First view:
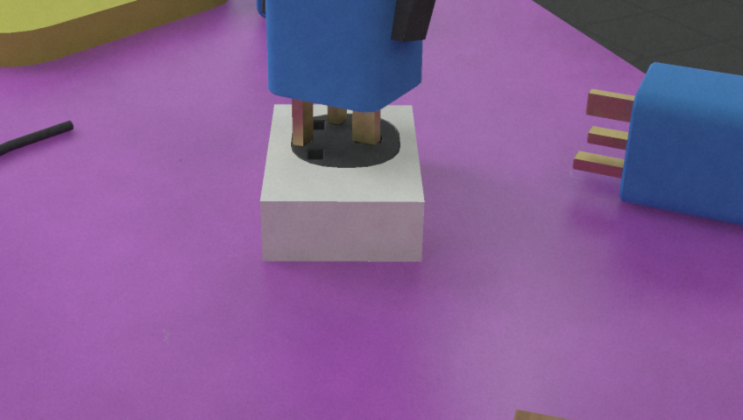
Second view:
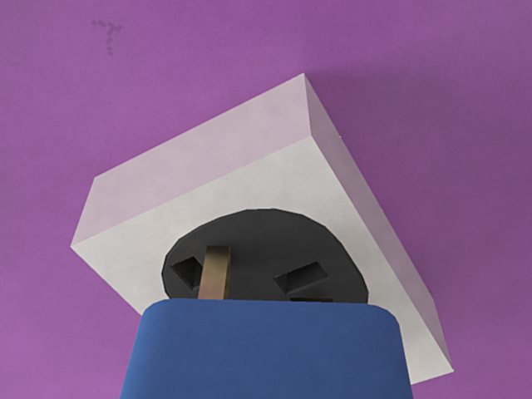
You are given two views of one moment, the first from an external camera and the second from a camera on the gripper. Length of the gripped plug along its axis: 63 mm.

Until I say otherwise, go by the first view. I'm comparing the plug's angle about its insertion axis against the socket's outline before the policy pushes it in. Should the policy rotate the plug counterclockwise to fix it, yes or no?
Yes.
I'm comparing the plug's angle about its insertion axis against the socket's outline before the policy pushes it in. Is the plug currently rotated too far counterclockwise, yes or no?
No.
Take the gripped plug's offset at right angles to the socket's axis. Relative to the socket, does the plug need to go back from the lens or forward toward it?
Back from the lens, 2 mm.
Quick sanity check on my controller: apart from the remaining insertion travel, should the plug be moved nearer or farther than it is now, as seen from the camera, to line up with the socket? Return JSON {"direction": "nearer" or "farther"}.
{"direction": "farther"}
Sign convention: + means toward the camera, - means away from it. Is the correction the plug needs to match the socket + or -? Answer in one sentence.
The correction is -.
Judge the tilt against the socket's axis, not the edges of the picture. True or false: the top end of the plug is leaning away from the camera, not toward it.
True
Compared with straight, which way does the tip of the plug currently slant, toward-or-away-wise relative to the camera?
Toward the camera
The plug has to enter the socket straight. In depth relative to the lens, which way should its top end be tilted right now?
Toward the lens
